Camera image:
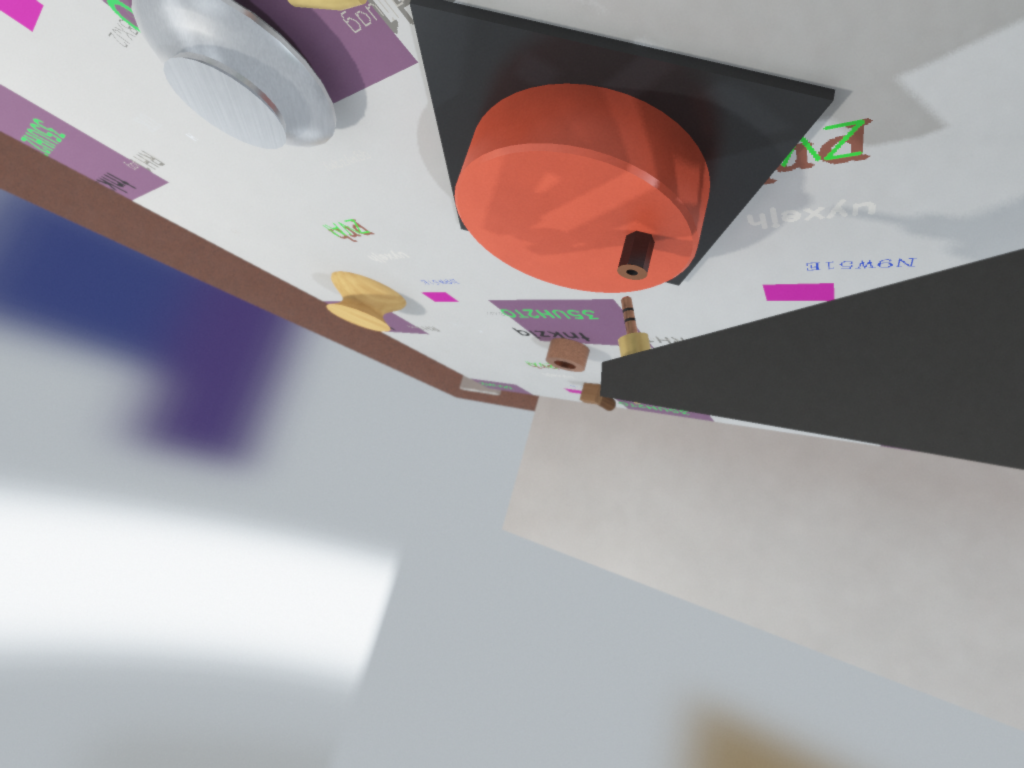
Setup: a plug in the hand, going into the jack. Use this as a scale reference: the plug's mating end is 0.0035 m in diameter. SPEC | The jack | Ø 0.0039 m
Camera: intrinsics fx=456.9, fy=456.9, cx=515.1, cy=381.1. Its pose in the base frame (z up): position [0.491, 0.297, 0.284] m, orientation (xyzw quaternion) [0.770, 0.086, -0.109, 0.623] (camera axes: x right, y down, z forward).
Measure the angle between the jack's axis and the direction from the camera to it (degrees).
62

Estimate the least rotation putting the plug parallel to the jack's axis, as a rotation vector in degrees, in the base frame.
[4, -21, 0]

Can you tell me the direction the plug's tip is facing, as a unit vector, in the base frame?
[-0.37, -0.07, -0.93]

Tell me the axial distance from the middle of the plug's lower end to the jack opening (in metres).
0.009

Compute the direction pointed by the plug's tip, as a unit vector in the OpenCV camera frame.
[-0.10, -0.96, 0.28]

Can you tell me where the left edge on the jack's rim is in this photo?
(626, 271)

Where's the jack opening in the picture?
(632, 272)

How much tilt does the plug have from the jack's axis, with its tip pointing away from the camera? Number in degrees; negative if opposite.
1

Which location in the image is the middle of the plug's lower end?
(625, 297)

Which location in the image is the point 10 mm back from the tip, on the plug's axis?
(630, 326)

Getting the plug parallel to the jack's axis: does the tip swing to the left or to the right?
right

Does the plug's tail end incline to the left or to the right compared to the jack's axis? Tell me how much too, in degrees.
22° right

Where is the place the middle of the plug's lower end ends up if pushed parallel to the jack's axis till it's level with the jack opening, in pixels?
(632, 272)

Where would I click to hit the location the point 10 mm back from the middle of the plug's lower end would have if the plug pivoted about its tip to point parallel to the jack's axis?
(618, 326)

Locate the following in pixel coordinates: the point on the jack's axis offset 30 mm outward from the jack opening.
(610, 357)

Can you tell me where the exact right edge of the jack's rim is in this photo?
(637, 273)
